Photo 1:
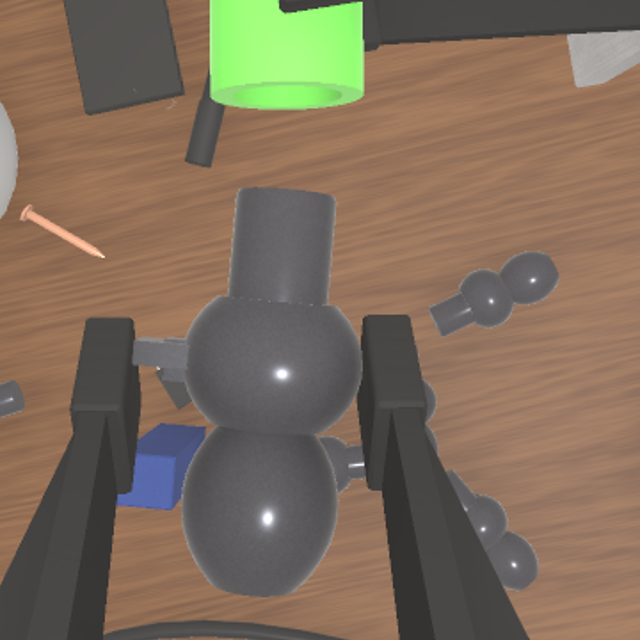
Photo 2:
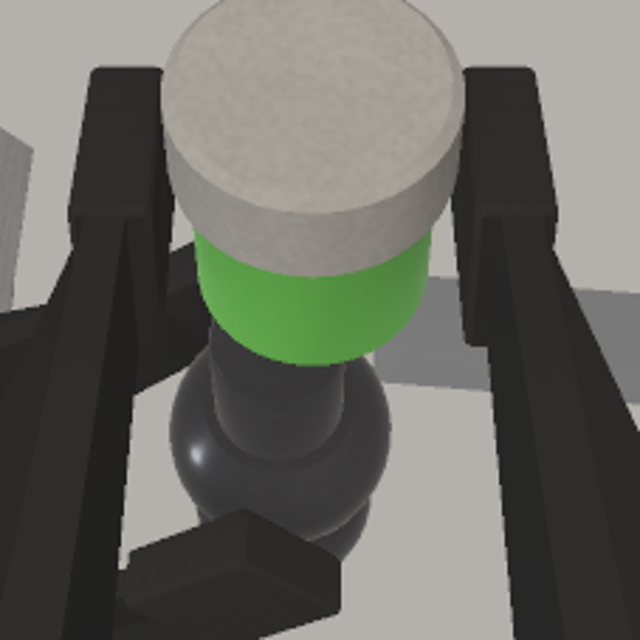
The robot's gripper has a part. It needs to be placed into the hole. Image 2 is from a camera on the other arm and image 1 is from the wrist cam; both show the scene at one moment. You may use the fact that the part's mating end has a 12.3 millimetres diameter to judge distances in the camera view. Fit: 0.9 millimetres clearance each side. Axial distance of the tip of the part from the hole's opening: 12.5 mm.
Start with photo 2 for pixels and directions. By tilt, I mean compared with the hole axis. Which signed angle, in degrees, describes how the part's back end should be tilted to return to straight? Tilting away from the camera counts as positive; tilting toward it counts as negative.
-6°

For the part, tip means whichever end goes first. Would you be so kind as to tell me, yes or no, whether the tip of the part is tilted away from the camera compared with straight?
No

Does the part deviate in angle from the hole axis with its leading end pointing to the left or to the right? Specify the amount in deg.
0°

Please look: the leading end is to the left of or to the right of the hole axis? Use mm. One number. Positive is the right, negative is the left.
-3.2

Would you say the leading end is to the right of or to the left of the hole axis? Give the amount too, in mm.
3.2 mm left

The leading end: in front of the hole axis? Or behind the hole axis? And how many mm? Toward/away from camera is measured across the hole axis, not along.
0.3 mm behind
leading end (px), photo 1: (287, 193)
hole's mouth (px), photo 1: (286, 96)
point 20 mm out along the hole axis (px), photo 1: (288, 255)
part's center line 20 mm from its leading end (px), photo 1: (272, 356)
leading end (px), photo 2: (276, 338)
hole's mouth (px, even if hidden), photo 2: (312, 262)
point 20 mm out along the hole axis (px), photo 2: (312, 382)
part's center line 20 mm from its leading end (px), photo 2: (280, 425)
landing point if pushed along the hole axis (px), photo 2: (274, 260)
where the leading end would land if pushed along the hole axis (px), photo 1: (286, 91)

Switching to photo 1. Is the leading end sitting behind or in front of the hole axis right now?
in front

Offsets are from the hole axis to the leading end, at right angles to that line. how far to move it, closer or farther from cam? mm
farther, 3.2 mm
